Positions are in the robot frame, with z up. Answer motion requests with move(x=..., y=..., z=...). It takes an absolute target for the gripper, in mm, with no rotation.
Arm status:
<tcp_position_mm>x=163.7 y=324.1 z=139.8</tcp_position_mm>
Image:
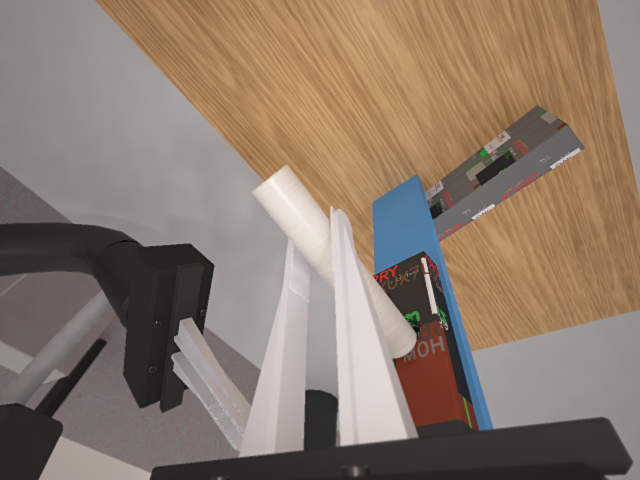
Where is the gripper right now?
x=163.7 y=324.1 z=139.8
